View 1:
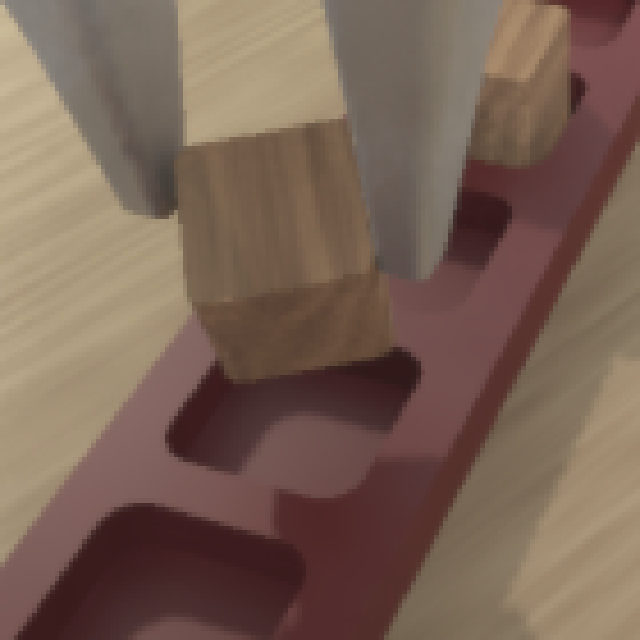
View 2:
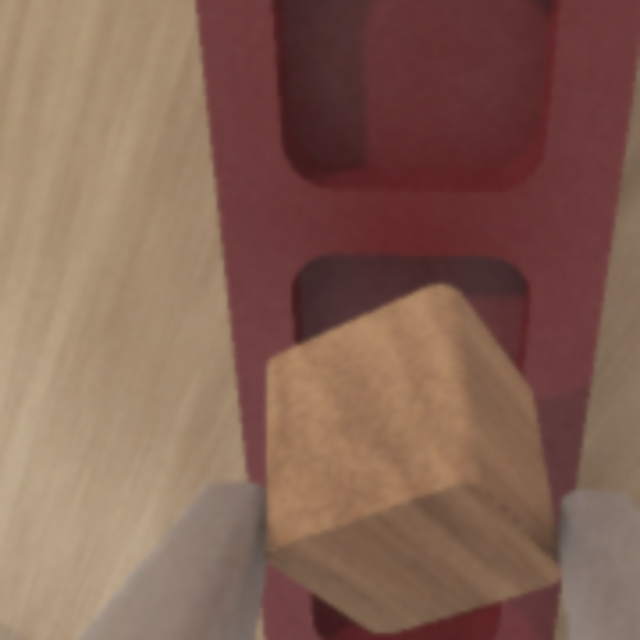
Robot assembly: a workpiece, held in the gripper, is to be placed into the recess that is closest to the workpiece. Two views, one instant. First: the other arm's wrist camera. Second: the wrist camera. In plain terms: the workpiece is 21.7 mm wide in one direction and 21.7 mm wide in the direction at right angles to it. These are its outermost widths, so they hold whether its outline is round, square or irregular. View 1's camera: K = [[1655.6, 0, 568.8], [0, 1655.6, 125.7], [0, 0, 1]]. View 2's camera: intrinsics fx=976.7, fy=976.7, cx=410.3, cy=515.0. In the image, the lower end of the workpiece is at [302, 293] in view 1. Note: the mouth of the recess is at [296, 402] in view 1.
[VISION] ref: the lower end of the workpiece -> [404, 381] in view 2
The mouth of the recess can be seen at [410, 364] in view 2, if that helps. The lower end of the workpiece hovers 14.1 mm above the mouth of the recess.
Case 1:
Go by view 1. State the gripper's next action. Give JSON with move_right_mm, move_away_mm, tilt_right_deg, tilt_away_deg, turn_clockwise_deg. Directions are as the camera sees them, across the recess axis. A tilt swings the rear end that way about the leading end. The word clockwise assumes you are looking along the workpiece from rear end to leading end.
{"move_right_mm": -2.6, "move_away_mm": -5.2, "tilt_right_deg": 6, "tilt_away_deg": 20, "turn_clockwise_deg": 30}

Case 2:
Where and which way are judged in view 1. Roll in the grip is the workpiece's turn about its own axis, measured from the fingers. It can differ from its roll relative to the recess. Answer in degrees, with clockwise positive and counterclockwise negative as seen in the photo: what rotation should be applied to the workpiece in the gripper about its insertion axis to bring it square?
+29°

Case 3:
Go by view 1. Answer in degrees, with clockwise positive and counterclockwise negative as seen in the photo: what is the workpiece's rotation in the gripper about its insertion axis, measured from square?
-29°
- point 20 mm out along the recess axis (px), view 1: [280, 289]
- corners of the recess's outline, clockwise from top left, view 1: [251, 309], [434, 356], [347, 507], [149, 451]
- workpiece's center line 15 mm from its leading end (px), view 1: [282, 238]
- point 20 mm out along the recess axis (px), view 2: [406, 459]
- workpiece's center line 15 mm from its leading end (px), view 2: [414, 502]
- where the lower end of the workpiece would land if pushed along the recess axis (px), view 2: [406, 320]
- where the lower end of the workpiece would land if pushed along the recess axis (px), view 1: [312, 371]
